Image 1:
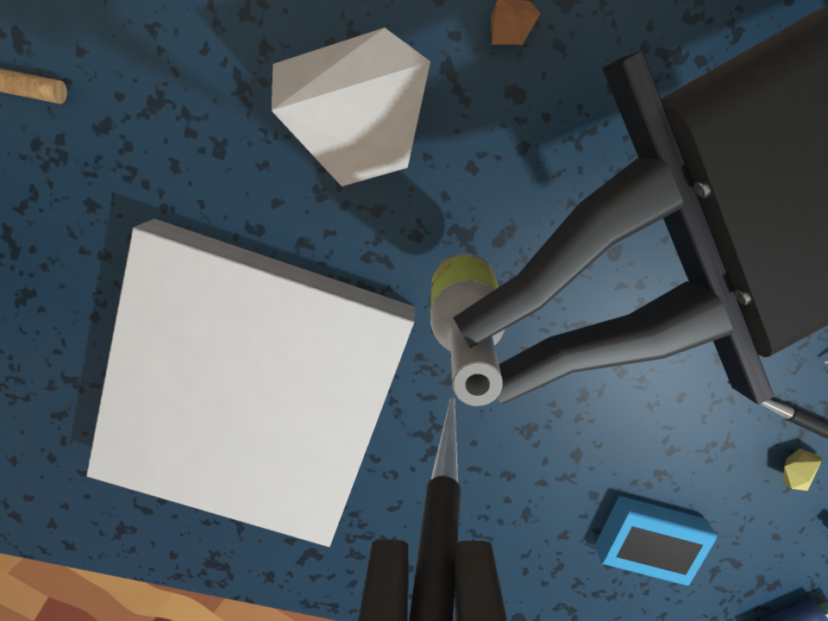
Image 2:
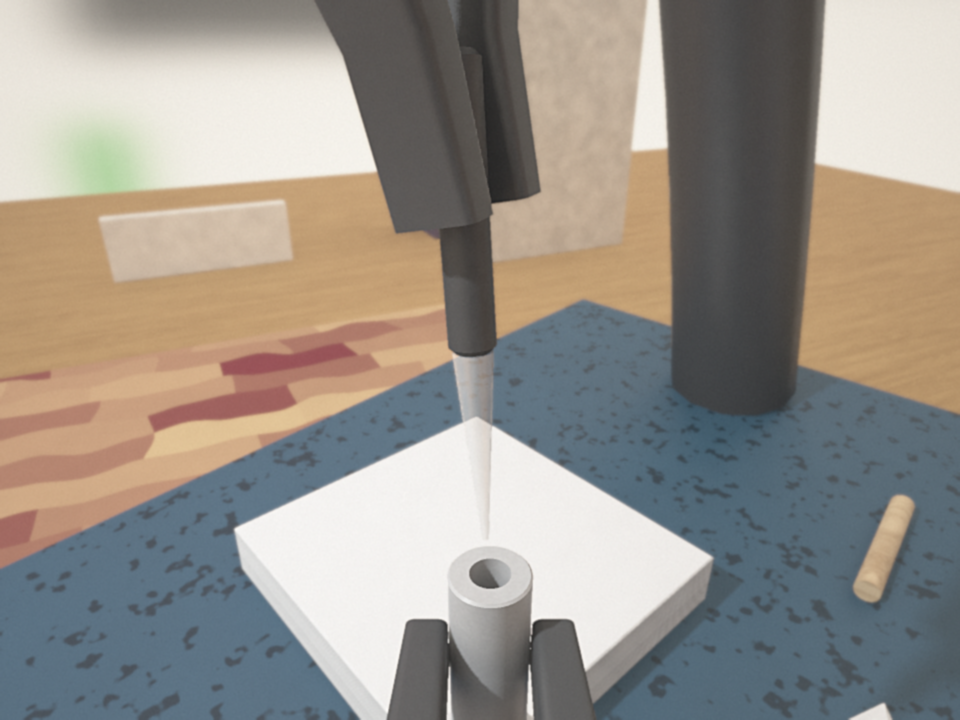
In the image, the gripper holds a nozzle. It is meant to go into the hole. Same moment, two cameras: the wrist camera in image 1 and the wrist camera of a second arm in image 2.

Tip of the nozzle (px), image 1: [452, 399]
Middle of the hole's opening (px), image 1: [477, 384]
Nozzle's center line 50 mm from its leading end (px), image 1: [438, 546]
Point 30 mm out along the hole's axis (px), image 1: [486, 447]
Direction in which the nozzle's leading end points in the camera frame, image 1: [0.12, -0.45, 0.88]
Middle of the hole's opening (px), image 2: [490, 573]
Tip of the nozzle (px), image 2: [485, 538]
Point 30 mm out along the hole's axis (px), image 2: [491, 408]
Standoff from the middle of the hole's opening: 0 mm
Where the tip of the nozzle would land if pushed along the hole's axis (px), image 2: [485, 539]
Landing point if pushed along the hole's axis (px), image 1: [452, 398]

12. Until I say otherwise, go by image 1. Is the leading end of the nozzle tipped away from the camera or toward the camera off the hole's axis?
Toward

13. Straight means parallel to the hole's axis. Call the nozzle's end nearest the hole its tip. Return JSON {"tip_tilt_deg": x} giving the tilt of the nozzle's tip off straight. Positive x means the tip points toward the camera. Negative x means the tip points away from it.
{"tip_tilt_deg": 6}

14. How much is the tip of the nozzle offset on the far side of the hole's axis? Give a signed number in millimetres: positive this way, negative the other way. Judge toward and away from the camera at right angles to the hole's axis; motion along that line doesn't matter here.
4

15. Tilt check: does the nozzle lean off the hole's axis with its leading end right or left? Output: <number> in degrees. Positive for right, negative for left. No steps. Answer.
5
